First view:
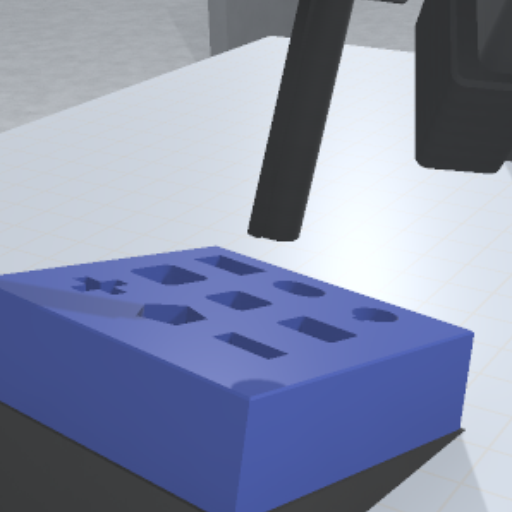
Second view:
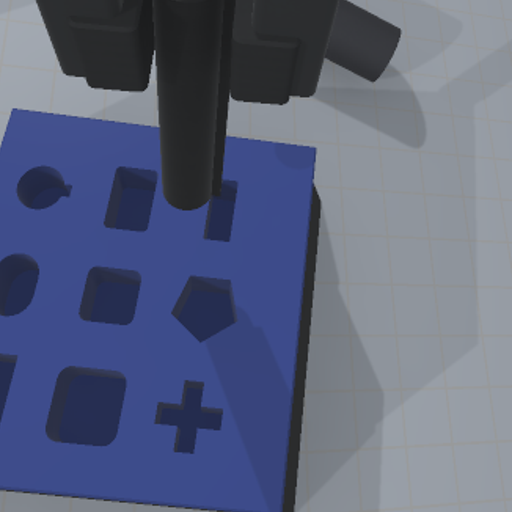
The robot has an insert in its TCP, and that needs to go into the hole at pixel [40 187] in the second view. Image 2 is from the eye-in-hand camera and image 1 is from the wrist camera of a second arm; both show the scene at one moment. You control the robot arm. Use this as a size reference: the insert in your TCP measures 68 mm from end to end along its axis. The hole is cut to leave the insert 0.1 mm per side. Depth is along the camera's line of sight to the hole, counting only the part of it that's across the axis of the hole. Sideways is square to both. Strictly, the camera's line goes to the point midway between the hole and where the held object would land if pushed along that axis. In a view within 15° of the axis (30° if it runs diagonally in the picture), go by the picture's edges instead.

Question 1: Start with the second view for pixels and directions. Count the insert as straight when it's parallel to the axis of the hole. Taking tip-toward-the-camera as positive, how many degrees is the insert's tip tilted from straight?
6 degrees
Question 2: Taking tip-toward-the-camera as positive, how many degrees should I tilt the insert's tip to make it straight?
-6 degrees
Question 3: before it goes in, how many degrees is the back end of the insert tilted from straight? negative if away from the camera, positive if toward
-6°
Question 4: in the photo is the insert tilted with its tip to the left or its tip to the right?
left
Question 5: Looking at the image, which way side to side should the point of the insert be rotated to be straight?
Right
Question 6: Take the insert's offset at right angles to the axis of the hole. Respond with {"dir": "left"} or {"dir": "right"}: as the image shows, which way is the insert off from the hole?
{"dir": "right"}
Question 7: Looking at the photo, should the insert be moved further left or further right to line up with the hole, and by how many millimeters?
Further left, 30 mm
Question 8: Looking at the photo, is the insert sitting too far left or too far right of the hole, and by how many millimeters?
Too far right, 30 mm
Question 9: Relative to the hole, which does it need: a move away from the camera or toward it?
away
